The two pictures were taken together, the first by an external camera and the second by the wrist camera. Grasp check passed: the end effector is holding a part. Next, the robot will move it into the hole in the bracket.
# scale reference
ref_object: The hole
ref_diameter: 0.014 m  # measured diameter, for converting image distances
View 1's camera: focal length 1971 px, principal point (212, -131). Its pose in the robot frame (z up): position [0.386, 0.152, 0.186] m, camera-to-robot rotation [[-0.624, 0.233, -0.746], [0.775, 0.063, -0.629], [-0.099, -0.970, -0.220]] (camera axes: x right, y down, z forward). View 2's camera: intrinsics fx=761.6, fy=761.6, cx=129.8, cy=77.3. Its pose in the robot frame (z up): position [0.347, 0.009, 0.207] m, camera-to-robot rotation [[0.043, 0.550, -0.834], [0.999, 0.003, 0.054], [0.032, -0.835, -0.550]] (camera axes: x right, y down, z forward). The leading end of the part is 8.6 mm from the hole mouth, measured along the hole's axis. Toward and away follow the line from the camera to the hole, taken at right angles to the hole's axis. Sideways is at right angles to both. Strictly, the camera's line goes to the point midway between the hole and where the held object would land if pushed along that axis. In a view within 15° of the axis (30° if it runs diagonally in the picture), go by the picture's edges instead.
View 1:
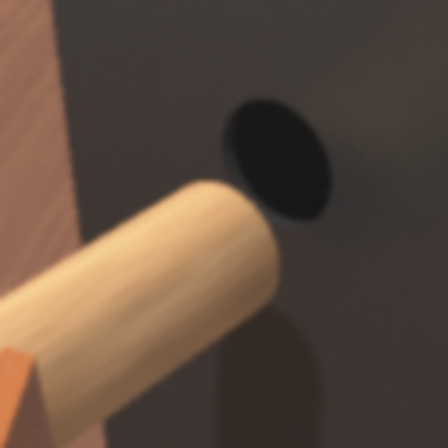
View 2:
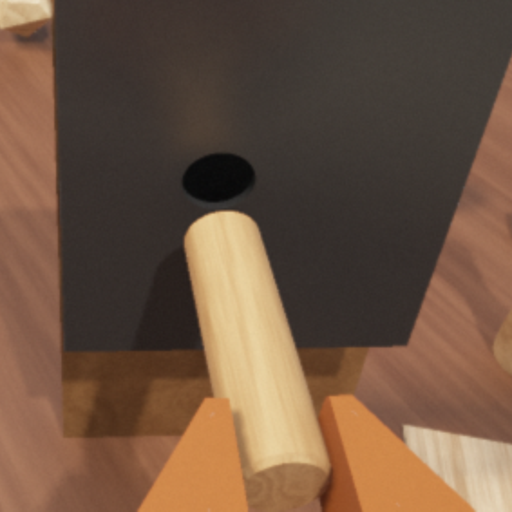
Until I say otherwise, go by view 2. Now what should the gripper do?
Tilt the part's back end 2° left, pivoting on its tip. Shift the part 1.6 mm right and 5.3 mm to the near side. Then guide it straight in.
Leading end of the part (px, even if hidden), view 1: (226, 245)
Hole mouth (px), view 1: (275, 163)
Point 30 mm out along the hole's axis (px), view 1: (77, 277)
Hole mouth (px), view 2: (218, 181)
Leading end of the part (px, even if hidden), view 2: (220, 236)
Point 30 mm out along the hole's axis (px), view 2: (245, 309)
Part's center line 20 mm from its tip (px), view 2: (243, 325)
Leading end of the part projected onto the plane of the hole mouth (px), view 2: (214, 203)
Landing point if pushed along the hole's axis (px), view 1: (278, 213)

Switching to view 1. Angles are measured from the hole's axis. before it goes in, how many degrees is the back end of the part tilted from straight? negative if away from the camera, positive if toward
+2°

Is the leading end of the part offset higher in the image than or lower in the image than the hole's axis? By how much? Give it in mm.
Lower, 4.5 mm
